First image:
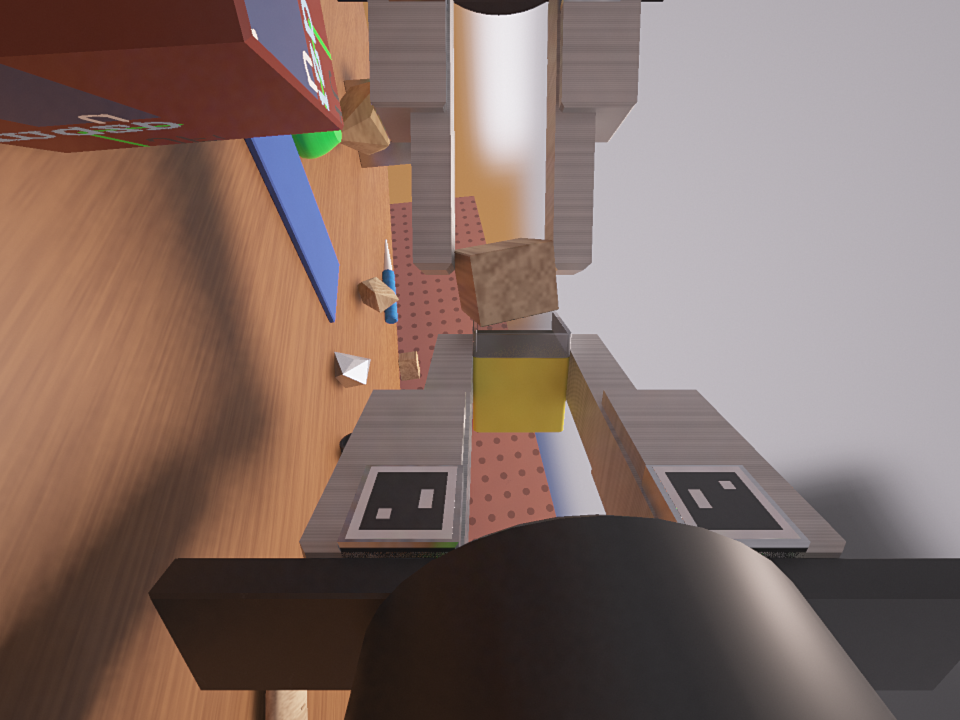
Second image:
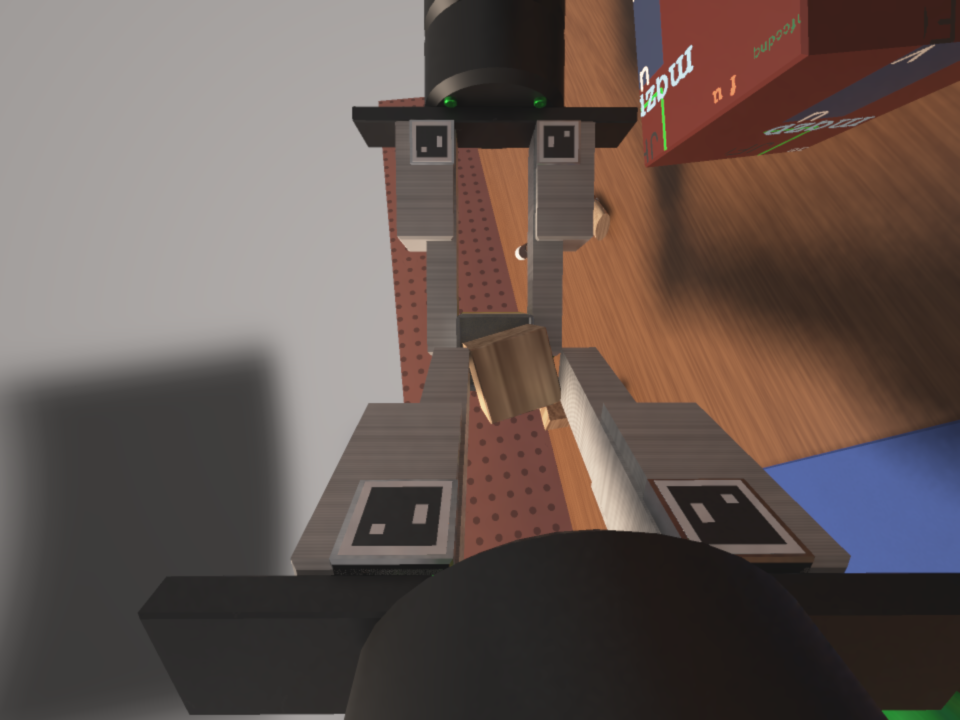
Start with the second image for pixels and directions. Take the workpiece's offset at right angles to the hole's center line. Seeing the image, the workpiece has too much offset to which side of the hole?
The right

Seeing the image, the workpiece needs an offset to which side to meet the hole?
The left

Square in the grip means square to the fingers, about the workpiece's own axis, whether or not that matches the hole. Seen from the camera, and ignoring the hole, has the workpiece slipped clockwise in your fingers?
No

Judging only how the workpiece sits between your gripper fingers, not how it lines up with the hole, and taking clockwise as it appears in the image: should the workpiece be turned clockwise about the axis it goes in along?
Yes

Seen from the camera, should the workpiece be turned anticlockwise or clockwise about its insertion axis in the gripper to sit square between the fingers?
Clockwise

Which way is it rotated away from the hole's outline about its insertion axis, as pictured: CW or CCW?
CCW

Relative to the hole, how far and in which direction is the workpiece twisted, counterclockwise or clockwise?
It's twisted 16° counterclockwise.

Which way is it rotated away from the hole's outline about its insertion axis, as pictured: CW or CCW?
CCW

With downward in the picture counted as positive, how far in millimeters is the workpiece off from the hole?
+4.8 mm

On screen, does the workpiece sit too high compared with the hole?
No

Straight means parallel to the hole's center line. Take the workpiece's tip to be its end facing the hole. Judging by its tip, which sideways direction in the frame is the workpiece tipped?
Left

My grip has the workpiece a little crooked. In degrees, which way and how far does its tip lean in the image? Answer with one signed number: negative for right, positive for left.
9°

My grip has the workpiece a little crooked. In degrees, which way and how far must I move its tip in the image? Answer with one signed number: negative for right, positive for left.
-9°
